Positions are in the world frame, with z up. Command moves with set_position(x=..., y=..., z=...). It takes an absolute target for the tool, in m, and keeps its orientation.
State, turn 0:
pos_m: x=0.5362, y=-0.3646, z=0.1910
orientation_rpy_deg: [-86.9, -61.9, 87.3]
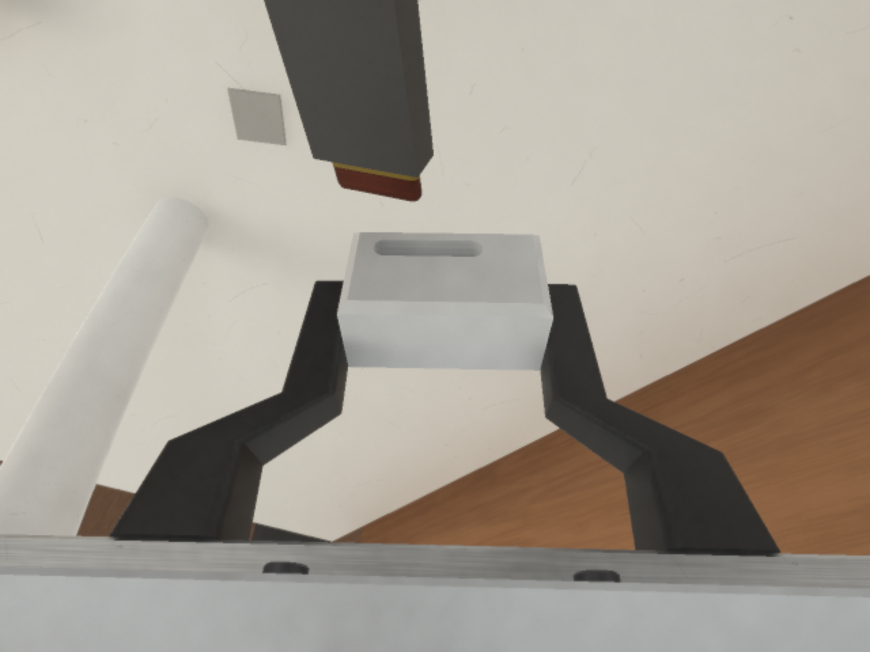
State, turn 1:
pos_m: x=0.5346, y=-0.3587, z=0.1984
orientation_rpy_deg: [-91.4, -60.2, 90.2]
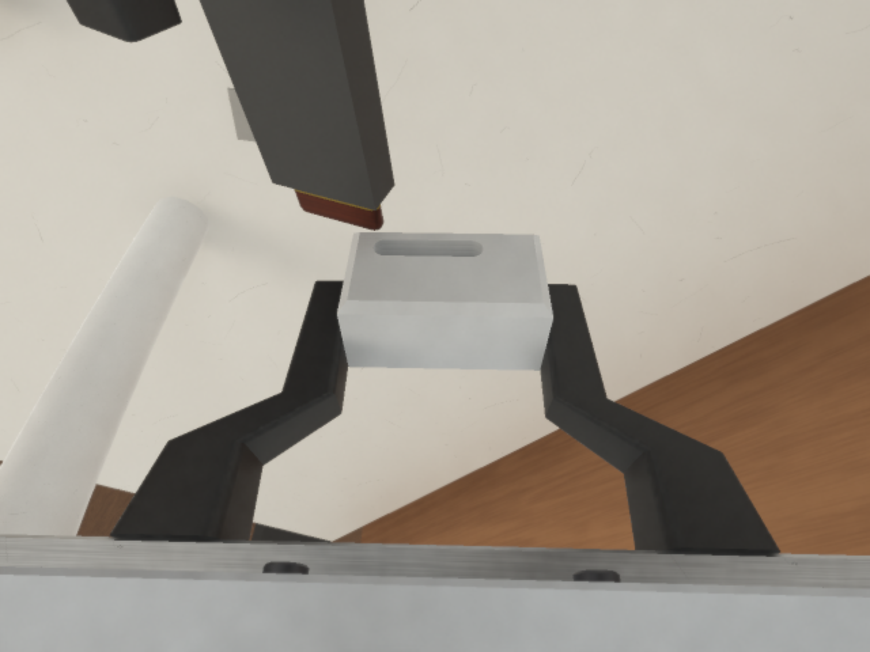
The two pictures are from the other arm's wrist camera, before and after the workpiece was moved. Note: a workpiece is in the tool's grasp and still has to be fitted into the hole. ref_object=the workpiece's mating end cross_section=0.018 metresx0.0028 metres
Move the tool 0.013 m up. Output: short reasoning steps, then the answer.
Now at x=0.5346, y=-0.3587, z=0.1984
Move by x=0.0000, y=0.0000, z=0.0130
x: 0.5346 + 0.0000 = 0.5346
y: -0.3587 + 0.0000 = -0.3587
z: 0.1984 + 0.0130 = 0.2114
Final answer: set_position(x=0.5346, y=-0.3587, z=0.2114)
